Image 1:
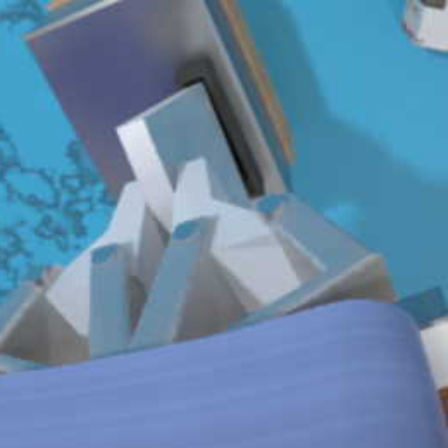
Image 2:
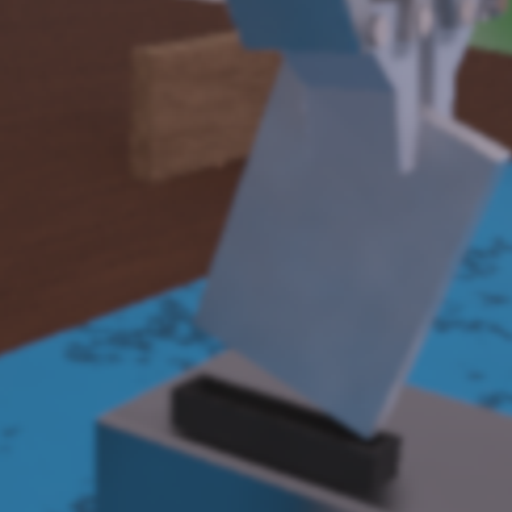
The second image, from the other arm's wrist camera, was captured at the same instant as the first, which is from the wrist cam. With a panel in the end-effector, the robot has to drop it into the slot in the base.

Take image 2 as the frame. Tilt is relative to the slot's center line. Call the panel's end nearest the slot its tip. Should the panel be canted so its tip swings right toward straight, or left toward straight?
Right
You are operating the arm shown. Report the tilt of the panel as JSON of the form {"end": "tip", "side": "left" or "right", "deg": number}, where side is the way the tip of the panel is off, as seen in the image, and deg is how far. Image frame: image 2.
{"end": "tip", "side": "left", "deg": 15.1}
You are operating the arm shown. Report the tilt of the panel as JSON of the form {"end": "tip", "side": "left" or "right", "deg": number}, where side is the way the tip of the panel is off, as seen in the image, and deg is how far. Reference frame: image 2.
{"end": "tip", "side": "left", "deg": 15.1}
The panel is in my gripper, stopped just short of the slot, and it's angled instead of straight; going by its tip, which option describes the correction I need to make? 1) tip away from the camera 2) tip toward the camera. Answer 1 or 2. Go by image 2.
2
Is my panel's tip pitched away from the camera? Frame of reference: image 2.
Yes.
